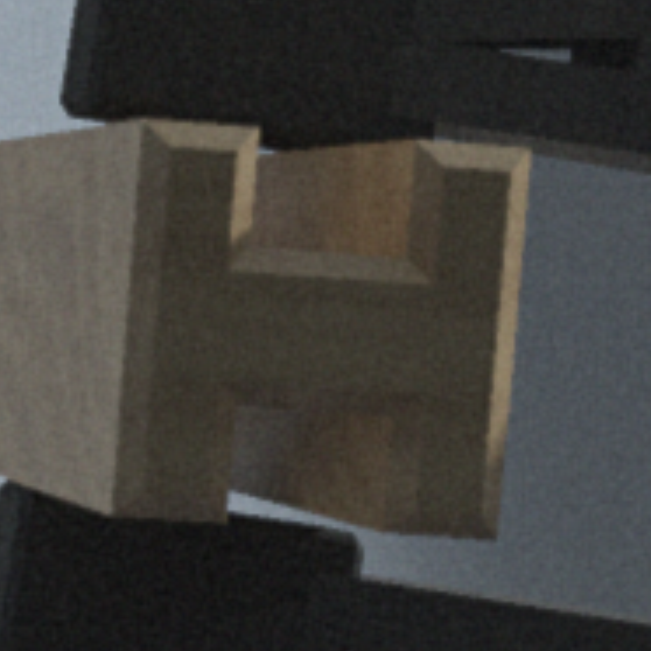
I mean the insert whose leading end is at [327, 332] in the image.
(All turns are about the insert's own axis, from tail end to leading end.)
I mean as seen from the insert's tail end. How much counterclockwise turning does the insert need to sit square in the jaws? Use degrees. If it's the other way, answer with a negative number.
5
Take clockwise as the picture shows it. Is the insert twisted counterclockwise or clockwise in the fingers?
counterclockwise
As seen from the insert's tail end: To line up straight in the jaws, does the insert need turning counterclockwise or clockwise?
counterclockwise
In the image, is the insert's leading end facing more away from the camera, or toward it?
toward
